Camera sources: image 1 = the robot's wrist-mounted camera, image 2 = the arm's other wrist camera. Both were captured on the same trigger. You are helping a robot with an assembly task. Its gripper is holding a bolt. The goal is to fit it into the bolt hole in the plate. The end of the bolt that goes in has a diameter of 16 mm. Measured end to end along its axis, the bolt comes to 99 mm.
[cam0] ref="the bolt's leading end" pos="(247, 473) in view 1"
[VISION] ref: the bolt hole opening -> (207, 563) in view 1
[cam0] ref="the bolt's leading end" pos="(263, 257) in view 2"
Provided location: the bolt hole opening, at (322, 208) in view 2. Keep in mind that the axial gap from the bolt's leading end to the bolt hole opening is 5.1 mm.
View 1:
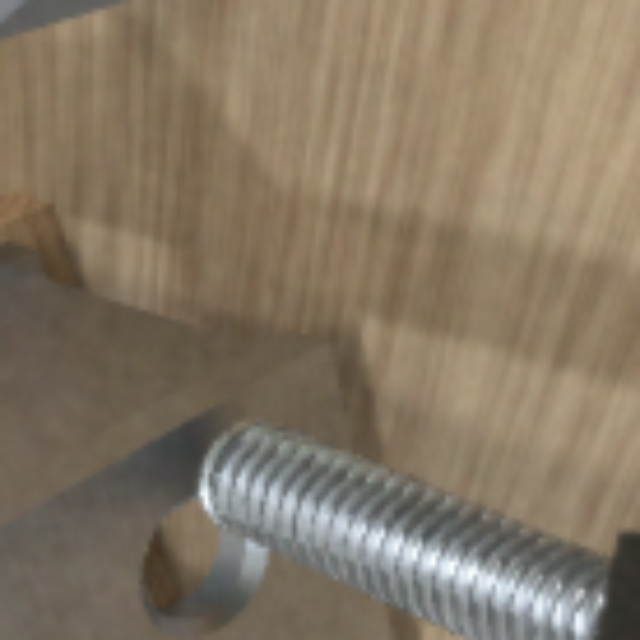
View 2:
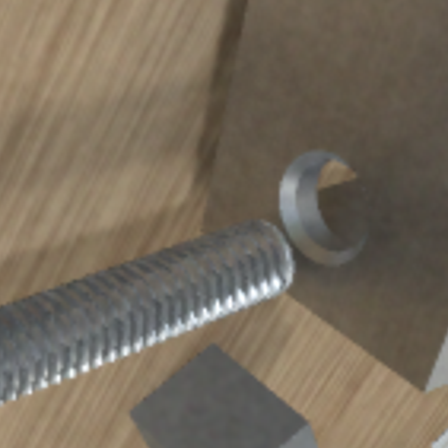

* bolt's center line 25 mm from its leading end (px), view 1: (384, 532)
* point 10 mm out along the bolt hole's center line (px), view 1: (261, 585)
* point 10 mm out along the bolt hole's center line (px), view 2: (280, 221)
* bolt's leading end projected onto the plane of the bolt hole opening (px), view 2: (283, 251)
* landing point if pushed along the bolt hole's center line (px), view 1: (219, 463)
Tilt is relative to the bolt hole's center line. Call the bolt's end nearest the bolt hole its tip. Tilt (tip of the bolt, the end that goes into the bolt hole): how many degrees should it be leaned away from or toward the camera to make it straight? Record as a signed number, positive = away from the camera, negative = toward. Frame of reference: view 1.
-2.2°
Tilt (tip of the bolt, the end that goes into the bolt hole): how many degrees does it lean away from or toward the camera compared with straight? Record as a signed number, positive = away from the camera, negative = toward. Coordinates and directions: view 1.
2.2°
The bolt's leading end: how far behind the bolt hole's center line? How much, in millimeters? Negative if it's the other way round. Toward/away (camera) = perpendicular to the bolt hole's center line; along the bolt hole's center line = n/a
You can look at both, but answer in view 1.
-5.0
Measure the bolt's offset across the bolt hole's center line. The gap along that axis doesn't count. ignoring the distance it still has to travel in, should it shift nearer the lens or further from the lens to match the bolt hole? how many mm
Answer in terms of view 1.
further from the lens, 5.0 mm
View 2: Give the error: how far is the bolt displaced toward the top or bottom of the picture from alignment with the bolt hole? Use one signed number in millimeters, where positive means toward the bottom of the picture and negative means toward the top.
+5.4 mm
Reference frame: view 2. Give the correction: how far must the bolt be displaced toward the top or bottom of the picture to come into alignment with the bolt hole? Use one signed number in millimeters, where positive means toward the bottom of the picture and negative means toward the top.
-5.4 mm
